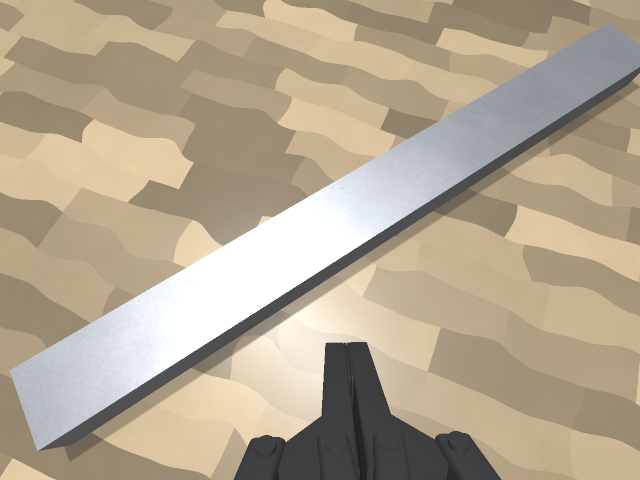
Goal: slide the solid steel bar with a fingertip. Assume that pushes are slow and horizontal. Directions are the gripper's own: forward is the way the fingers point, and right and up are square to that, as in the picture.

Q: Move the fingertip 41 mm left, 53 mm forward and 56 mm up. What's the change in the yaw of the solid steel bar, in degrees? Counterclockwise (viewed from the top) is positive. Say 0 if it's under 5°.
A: -26
